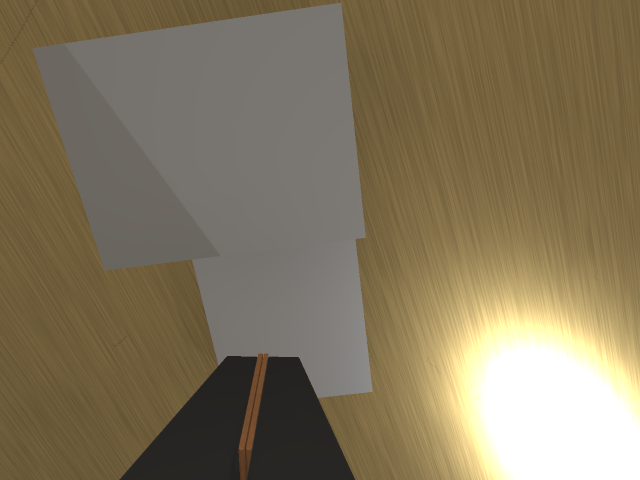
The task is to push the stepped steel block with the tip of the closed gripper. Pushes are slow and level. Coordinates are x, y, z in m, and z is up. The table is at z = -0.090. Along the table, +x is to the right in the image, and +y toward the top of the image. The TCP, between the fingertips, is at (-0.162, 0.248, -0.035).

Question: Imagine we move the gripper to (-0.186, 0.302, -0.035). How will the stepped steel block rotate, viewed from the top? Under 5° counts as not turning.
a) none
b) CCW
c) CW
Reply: c

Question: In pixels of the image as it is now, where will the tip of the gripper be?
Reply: (112, 130)

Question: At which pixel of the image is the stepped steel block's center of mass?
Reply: (257, 193)

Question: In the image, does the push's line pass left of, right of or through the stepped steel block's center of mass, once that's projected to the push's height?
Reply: Left of it

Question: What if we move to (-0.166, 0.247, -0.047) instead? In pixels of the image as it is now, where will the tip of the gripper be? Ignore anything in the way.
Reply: (253, 360)

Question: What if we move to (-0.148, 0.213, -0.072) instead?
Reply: (326, 403)
